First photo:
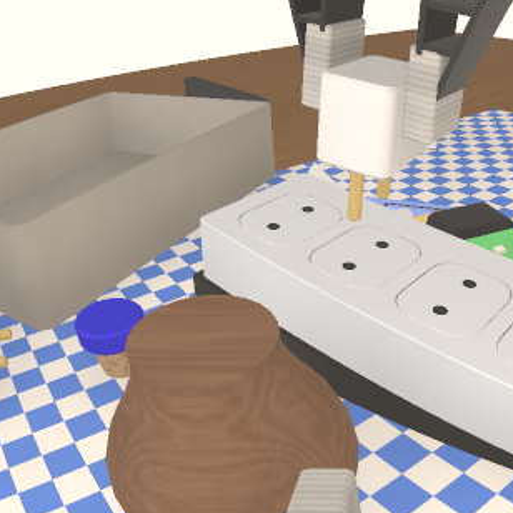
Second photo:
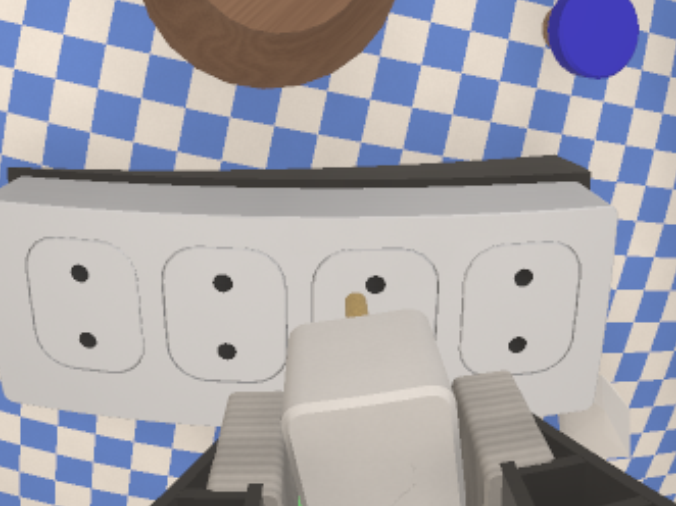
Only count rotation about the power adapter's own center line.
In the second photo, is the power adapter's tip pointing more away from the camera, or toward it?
Away
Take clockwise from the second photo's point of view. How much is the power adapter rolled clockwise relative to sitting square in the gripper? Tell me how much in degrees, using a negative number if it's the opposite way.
-4
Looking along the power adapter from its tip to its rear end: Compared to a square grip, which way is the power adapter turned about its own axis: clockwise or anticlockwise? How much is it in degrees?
Clockwise, 4°
